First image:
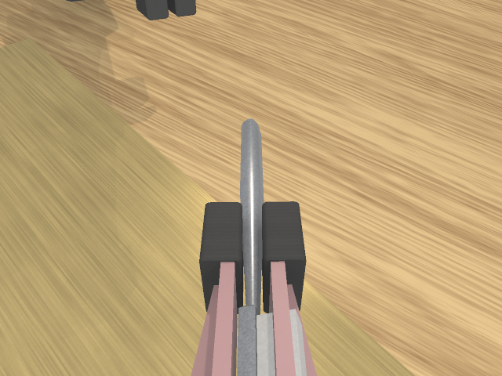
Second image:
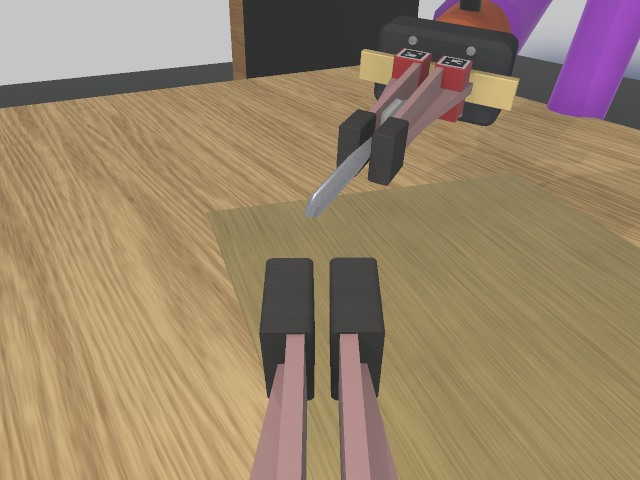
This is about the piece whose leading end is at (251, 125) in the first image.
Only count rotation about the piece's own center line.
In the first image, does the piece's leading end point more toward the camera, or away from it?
away
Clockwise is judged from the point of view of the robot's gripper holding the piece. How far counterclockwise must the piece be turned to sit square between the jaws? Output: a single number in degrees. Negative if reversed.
-15
